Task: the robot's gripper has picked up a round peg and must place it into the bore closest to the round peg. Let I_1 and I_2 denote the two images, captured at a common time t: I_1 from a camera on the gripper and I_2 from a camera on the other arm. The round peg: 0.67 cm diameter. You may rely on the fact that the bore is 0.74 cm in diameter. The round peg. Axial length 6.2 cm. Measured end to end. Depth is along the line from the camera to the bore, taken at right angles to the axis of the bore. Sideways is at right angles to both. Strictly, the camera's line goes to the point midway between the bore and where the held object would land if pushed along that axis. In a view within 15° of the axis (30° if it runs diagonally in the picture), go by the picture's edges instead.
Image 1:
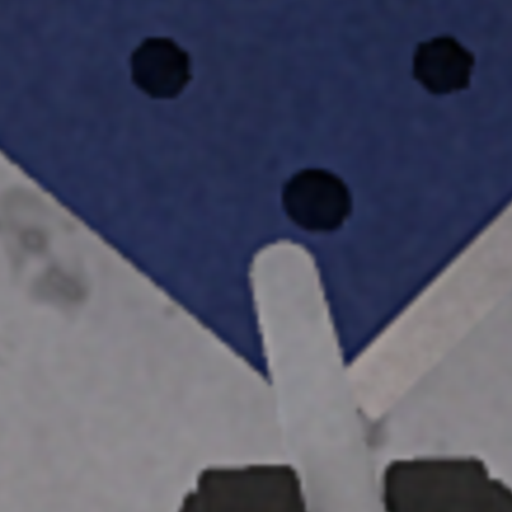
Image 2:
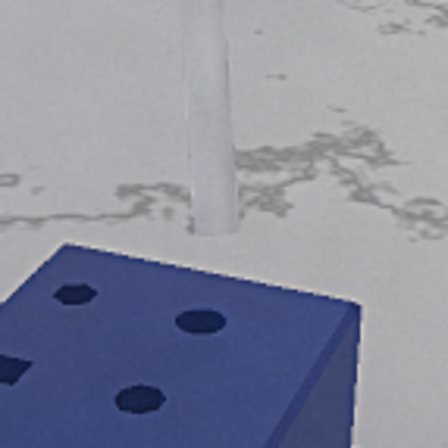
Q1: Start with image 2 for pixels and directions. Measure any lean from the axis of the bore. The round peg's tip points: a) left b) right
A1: b

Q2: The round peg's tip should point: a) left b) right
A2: a

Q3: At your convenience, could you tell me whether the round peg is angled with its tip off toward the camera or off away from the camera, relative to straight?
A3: Toward

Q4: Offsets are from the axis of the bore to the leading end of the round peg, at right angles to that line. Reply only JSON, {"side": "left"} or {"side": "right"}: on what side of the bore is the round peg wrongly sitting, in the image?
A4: {"side": "right"}

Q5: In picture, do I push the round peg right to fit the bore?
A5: No

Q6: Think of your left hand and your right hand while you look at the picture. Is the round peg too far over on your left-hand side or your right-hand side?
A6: It's too far over on the right-hand side.
